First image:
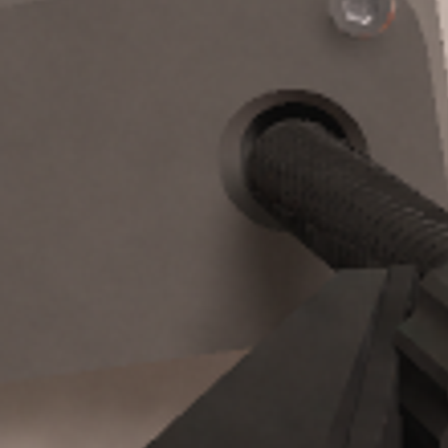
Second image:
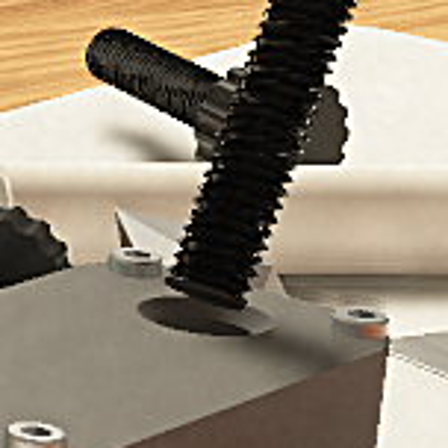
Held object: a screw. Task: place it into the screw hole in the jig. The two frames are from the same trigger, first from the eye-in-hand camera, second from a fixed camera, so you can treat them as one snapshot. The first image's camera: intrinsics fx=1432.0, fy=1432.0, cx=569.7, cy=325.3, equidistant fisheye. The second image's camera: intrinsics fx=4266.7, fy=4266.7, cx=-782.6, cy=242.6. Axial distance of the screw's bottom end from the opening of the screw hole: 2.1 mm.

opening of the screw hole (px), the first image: x=293, y=162
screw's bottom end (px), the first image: x=290, y=165
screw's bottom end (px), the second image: x=203, y=296
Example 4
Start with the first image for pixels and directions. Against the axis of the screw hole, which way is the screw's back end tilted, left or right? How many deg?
23.9° right
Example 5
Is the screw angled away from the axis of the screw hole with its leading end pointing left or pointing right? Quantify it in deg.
23.9° left
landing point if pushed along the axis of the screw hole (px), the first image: x=292, y=158
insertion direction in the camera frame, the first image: [-0.08, -0.46, 0.89]
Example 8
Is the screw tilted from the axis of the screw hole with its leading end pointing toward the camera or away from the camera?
away
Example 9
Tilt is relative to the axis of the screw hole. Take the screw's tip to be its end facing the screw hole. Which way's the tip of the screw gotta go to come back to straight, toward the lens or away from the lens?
Toward
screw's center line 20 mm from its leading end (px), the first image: x=371, y=228
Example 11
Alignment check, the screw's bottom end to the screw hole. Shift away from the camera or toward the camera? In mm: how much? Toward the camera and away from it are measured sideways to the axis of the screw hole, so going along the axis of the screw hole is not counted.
0.5 mm away
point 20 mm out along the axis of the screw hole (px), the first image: x=272, y=244
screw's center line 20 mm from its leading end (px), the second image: x=264, y=133
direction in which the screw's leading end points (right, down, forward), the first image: [-0.51, -0.36, 0.78]
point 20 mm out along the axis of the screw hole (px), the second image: x=225, y=146
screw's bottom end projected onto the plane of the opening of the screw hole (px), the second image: x=201, y=314
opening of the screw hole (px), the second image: x=205, y=315
